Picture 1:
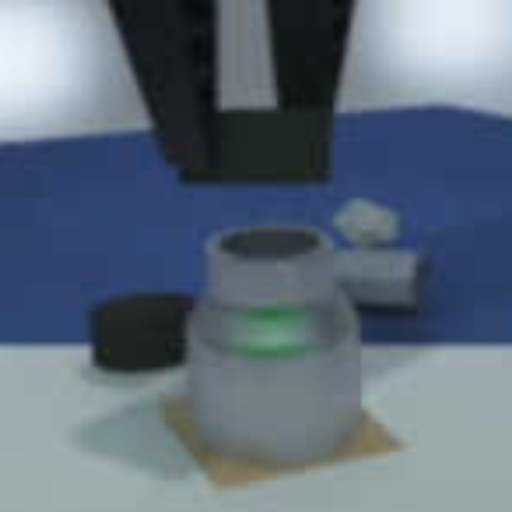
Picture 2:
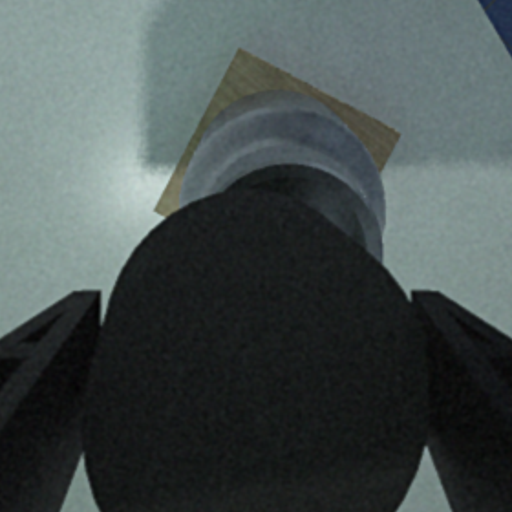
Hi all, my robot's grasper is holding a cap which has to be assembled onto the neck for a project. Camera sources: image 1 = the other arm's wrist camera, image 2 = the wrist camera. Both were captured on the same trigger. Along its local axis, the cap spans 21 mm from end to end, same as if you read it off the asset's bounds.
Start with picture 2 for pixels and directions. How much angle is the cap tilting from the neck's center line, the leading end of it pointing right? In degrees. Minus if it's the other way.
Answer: -10.3

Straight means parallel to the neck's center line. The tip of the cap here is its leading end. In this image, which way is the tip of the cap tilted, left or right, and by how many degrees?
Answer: Left, 10.3 degrees
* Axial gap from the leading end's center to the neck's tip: 21 mm
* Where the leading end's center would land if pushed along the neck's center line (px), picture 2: [245, 268]
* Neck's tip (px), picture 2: [288, 254]
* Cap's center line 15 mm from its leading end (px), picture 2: [259, 377]

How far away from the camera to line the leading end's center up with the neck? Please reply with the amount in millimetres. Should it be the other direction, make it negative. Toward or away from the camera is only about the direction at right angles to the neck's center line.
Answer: -3
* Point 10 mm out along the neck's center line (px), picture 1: [268, 210]
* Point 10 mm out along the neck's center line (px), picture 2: [292, 278]
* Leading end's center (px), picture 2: [243, 328]

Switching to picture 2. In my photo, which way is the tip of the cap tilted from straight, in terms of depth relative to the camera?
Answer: Away from the camera
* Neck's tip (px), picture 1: [269, 242]

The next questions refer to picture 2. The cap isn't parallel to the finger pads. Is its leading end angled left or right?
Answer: Left
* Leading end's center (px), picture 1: [254, 182]
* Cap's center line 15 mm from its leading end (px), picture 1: [253, 131]
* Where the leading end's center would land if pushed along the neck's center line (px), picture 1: [257, 251]
